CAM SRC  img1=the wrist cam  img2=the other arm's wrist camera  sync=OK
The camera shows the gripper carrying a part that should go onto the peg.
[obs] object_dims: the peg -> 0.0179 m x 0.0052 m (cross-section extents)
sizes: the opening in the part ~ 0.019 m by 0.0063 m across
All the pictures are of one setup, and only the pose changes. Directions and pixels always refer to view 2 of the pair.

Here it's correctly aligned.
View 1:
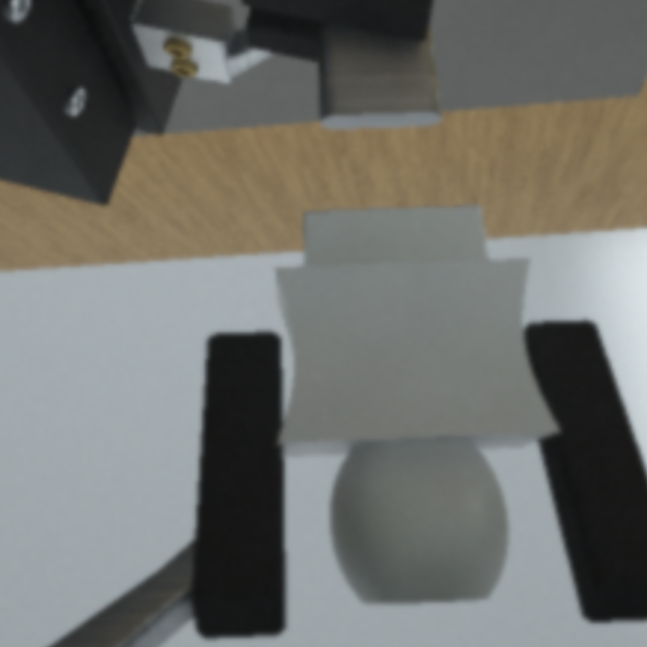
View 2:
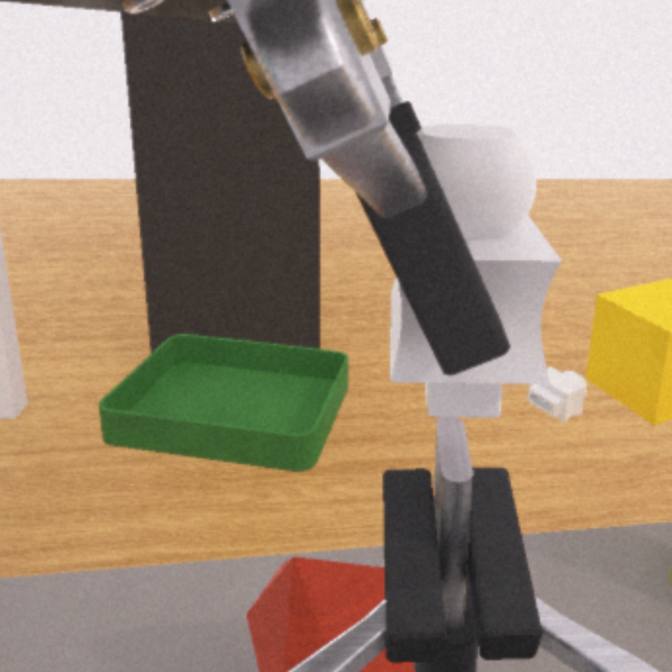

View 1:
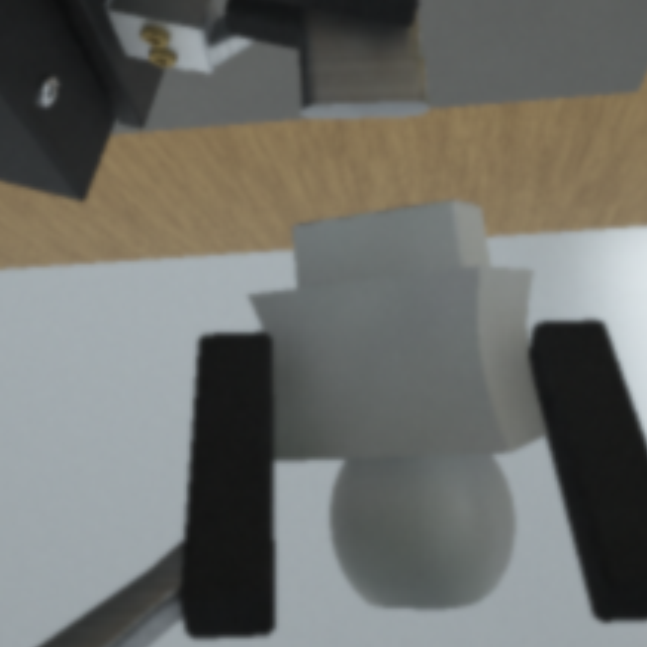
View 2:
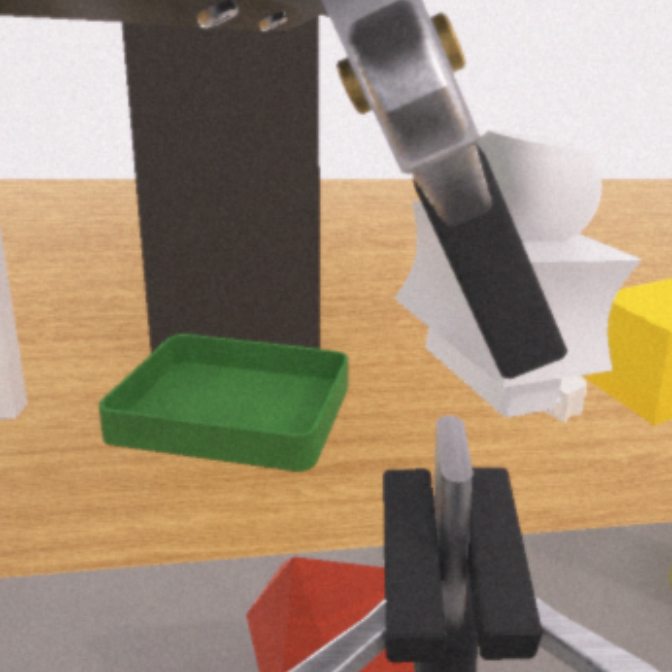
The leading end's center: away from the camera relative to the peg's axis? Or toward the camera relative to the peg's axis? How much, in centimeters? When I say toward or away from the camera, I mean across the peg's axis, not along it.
0.29 cm away
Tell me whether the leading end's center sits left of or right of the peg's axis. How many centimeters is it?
0.50 cm right
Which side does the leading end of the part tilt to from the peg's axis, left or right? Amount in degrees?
8° left
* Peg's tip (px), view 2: [453, 446]
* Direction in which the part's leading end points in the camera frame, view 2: [-0.16, 0.96, 0.22]

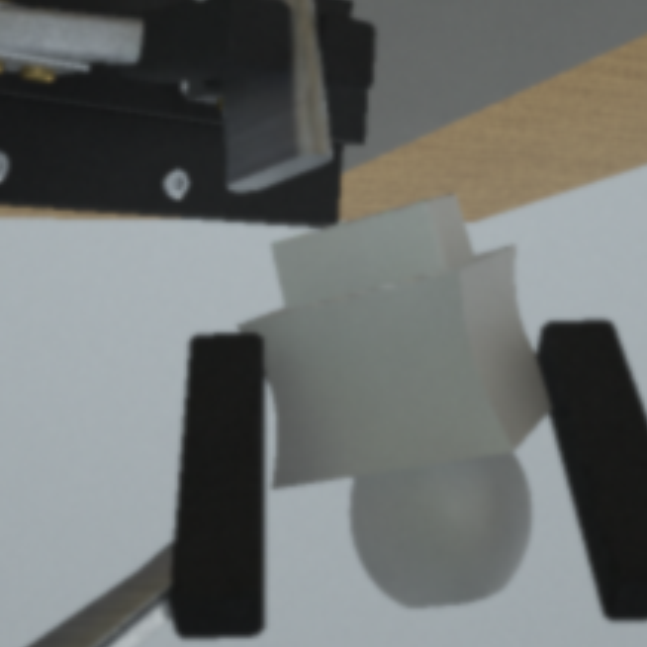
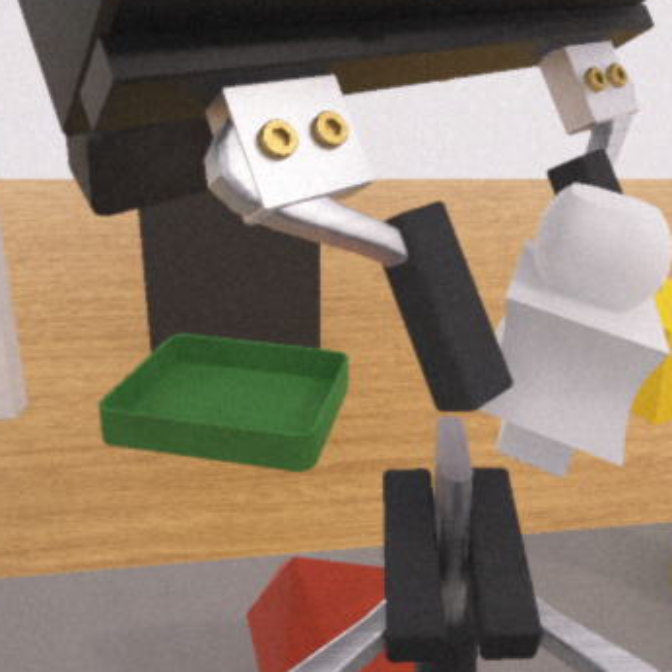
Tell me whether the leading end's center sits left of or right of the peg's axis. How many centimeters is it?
1.38 cm right
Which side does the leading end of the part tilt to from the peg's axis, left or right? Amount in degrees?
13° left
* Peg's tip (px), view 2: [453, 446]
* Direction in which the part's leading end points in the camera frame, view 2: [-0.23, 0.93, 0.29]

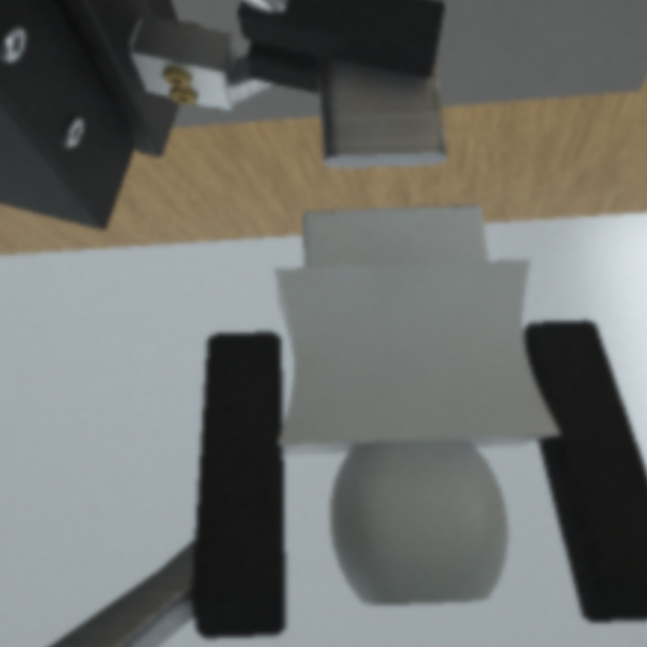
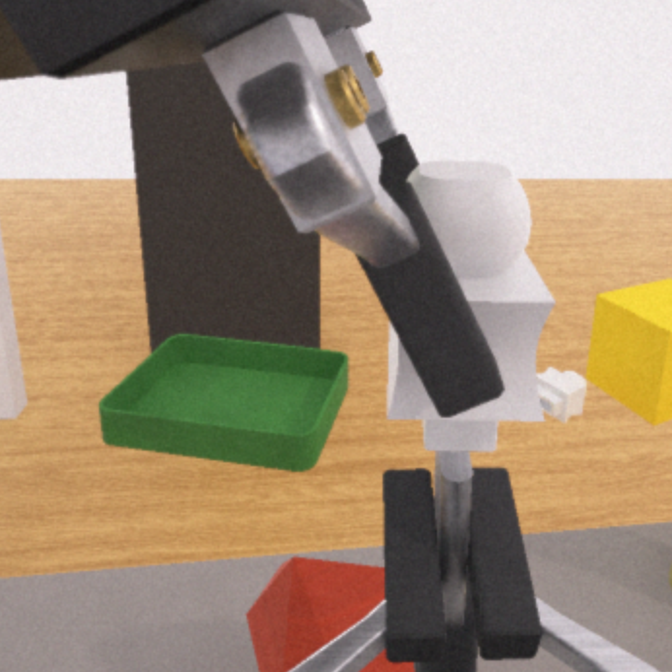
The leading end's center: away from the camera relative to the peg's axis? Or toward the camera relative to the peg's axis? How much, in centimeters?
0.03 cm toward
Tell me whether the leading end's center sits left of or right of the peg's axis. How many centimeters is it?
0.03 cm left
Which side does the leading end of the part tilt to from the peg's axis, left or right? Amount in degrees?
0°
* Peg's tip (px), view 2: [453, 446]
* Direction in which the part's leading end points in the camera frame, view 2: [-0.01, 0.96, 0.27]

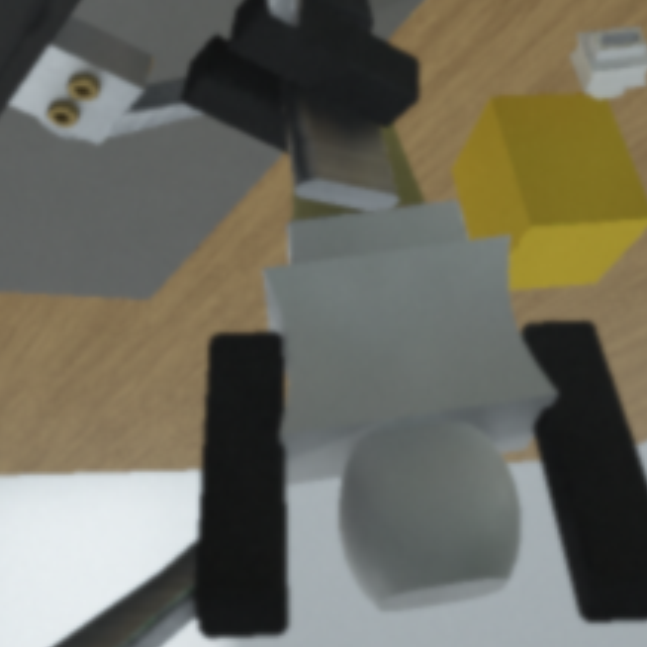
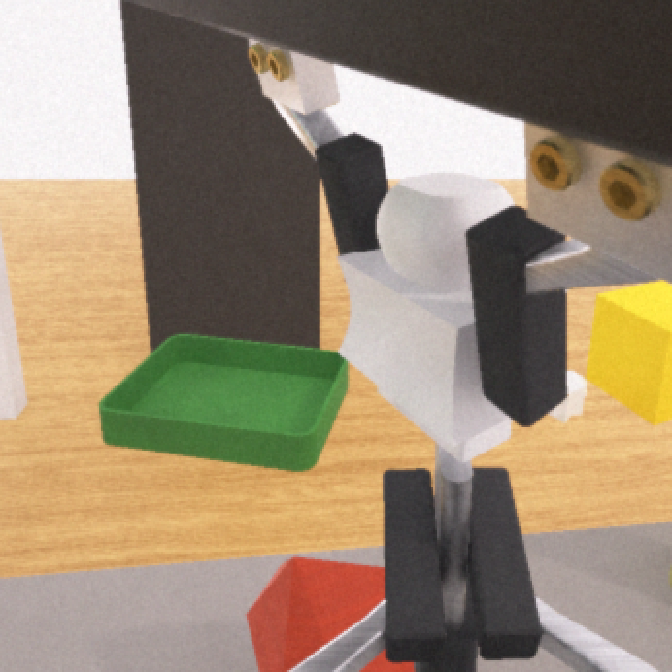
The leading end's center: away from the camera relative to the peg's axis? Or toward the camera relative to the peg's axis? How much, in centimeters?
0.08 cm away
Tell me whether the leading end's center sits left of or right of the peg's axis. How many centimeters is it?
0.26 cm left
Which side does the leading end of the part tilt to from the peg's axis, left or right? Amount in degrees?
0°
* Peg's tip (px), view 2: [453, 446]
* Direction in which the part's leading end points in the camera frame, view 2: [-0.01, 0.96, 0.29]
